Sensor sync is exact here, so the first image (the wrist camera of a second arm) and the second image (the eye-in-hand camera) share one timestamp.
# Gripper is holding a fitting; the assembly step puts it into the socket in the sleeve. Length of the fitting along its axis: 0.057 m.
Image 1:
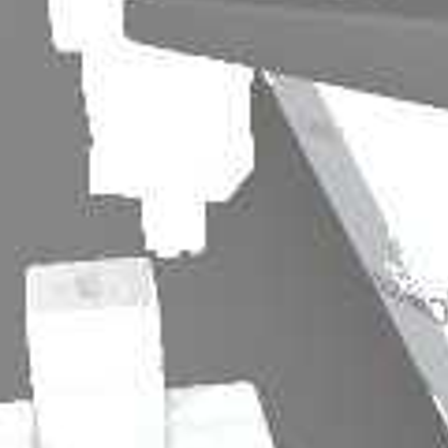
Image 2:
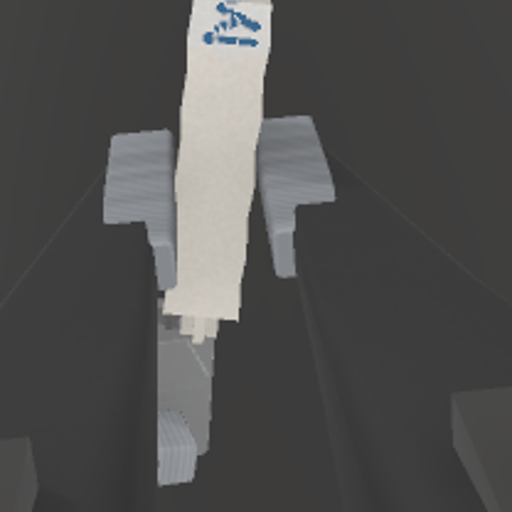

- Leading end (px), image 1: (175, 246)
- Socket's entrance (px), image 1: (90, 284)
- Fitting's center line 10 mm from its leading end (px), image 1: (172, 152)
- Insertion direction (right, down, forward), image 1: [0.08, 0.92, 0.39]
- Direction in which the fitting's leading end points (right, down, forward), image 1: [0.05, 0.93, 0.36]
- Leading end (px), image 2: (198, 332)
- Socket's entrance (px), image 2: (167, 318)
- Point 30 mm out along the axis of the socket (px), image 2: (175, 152)
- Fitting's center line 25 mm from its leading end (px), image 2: (212, 190)
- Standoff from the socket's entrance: 2.4 mm
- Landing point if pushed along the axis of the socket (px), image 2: (197, 346)
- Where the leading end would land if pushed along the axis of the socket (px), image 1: (176, 268)
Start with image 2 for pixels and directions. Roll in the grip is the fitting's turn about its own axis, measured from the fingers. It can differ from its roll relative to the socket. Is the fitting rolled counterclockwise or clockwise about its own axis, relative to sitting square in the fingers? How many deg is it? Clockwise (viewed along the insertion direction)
Clockwise, 4 degrees
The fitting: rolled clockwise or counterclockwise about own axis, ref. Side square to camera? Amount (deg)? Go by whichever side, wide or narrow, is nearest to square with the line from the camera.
Unclear from this view: somewhere between 7 degrees clockwise and 23 degrees counterclockwise. I'd look again from closer, or from another side.
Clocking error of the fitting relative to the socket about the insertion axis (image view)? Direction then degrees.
CW 22 deg
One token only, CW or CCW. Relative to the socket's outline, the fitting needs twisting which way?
CCW
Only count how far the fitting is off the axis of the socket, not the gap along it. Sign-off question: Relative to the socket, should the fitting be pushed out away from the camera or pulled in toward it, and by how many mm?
Out away from the camera, 7.6 mm
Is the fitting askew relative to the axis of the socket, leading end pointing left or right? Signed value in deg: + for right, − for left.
-2
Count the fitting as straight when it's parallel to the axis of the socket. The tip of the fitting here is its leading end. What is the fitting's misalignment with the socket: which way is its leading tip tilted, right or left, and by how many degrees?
Left, 2 degrees
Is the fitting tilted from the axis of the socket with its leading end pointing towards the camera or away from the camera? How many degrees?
Away, 1 degree
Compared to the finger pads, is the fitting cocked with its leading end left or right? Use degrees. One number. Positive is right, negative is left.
-11
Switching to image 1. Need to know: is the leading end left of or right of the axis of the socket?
Right
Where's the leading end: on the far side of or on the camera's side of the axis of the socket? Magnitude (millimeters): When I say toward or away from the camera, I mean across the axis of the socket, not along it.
Far side, 2.5 mm
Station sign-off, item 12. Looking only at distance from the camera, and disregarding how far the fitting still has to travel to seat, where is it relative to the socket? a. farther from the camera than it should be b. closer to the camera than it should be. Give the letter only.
a
